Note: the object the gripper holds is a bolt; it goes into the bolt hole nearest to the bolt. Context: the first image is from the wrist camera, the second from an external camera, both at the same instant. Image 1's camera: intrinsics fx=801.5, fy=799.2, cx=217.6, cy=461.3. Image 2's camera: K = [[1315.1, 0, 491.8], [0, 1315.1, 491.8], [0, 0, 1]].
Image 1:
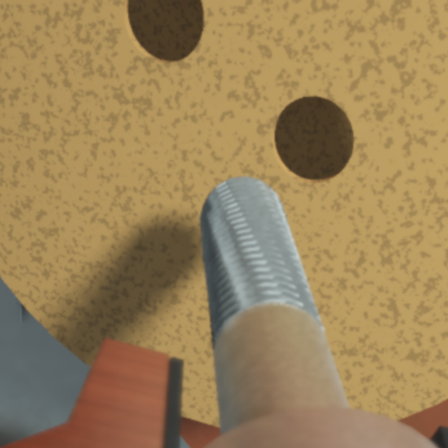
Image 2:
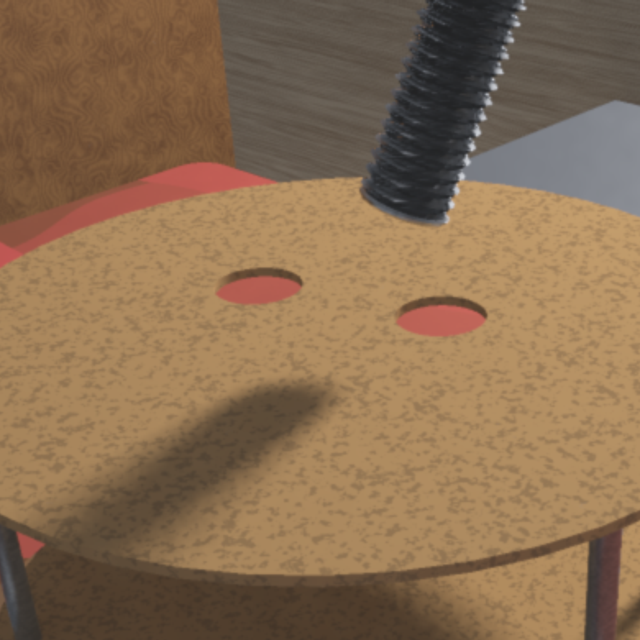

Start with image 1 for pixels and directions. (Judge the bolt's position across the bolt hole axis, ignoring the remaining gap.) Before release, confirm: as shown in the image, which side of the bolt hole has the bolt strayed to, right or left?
Left
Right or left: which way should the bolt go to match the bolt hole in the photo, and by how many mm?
Right, 7.5 mm
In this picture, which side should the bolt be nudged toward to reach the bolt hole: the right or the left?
It should be nudged toward the right.
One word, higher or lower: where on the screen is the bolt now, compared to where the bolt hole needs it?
lower
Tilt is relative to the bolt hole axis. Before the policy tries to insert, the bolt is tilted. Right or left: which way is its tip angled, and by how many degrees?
Left, 21 degrees
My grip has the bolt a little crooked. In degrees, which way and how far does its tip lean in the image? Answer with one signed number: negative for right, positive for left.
21°
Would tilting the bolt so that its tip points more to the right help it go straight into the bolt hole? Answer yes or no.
yes
